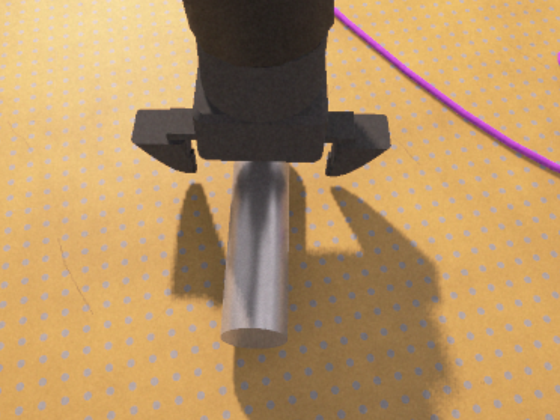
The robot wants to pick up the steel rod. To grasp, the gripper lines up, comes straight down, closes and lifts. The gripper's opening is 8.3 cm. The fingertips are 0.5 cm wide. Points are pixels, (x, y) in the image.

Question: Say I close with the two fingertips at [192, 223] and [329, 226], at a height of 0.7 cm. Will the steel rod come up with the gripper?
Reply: Yes.
